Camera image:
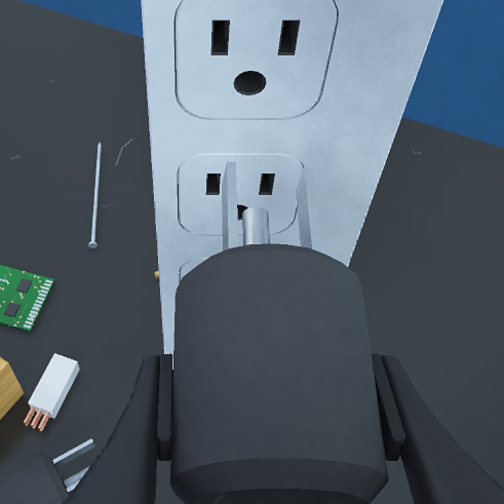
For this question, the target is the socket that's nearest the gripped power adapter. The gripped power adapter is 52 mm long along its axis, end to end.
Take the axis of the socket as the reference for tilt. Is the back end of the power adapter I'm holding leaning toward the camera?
No.
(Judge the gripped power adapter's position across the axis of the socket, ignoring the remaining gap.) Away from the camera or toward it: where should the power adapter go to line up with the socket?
Toward it
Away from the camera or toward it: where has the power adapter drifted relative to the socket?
Away from it
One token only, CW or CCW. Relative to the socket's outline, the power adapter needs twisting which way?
CCW
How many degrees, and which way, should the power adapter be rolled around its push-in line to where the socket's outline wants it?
5° counterclockwise.
